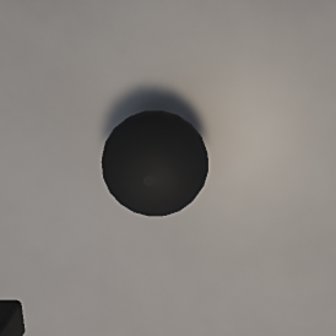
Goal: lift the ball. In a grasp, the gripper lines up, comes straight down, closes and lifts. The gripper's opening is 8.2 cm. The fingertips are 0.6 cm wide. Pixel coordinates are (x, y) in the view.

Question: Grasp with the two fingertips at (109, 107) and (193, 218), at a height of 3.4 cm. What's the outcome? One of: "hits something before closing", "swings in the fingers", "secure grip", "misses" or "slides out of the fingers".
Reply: secure grip
